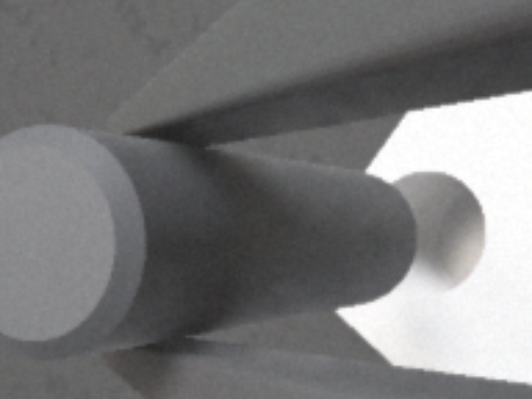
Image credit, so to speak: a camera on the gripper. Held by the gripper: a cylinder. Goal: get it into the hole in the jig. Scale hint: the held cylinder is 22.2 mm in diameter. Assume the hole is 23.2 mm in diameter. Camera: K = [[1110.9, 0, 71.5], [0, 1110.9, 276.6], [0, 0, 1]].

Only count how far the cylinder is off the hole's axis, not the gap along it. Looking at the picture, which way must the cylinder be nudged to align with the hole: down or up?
Up

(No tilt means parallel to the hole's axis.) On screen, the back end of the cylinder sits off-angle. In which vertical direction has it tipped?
Down

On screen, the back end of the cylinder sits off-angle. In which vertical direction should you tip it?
Up

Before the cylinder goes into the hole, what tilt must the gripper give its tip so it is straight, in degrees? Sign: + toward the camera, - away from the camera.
+11.1°
